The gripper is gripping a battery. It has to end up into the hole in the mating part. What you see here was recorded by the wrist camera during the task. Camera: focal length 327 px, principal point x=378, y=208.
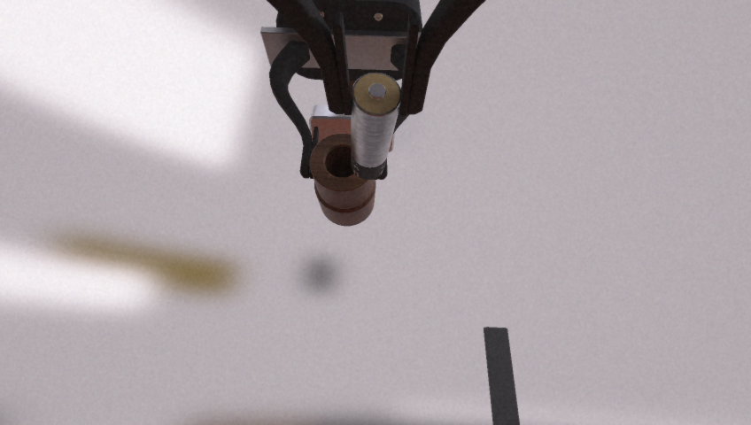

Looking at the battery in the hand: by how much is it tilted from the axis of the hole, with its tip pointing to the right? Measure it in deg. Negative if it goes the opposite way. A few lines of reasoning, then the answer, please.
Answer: Tip at x=367, y=164
50 mm back along its center line: x=377, y=93
If it were straight, that would be at x=370, y=84
The difference has a component of 6.2 px to the right
At about 3.55 px/mm, that's 6.2 / 3.55 = 1.7 mm
Its tail end leans asin(1.7 / 50) = 2° that way, so its tip points to the left
Answer: -2
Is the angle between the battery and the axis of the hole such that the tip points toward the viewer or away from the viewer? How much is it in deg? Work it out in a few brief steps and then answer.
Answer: If it were straight, the battery would be seen about 27° from end-on
It's seen about 24° from end-on
Its tail end leans 27 - 24 = 3° toward the viewer, so its tip points away from the viewer
Answer: Away, 3 degrees
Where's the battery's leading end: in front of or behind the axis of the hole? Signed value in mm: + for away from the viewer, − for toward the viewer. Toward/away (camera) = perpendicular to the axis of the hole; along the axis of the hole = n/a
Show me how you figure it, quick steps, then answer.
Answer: Tip at x=367, y=164, hole at x=342, y=161
Gap along the axis ≈ 8.4 mm
Pushed straight in, it lands at x=367, y=173
Its miss has a component of 13.1 px toward the viewer
Scale that way ≈ 2.0 px/mm
Offset = 13.1 / 2.0 = 6.6 mm
Answer: -6.6
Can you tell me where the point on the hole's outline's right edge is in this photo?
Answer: x=359, y=160
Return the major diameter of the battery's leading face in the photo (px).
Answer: 33 px
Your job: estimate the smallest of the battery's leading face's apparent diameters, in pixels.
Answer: 31 px
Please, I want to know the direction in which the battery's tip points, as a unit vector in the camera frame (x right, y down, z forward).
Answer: [-0.08, 0.27, 0.96]
